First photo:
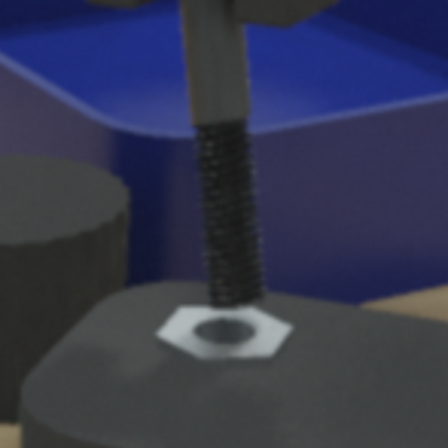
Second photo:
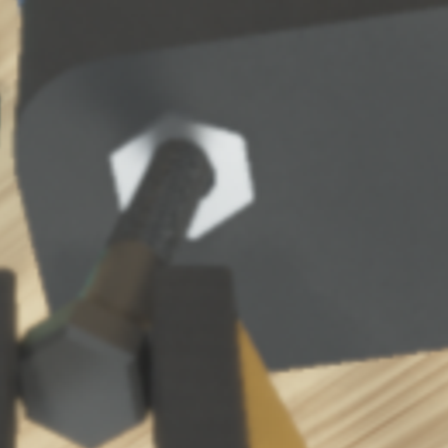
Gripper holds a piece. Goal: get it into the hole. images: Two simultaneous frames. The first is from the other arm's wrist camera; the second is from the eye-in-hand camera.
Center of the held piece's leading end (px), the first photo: (237, 304)
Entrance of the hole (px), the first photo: (224, 330)
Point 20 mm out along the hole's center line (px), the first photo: (244, 134)
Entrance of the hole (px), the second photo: (182, 178)
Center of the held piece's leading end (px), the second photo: (182, 165)
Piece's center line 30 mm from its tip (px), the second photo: (94, 353)
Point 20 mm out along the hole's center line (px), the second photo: (193, 324)
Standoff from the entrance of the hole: 2 mm
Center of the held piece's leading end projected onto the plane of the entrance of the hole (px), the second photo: (181, 153)
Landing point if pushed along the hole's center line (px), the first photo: (235, 321)

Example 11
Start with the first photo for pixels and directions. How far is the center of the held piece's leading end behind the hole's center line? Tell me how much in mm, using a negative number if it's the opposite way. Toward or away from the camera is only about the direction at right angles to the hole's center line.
2

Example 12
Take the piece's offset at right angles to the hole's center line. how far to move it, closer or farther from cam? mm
closer, 2 mm

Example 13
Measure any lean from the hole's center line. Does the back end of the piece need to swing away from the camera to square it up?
No

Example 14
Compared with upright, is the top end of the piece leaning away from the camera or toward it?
away

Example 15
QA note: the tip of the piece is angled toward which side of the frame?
Right

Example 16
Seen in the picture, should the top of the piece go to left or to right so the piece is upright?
right
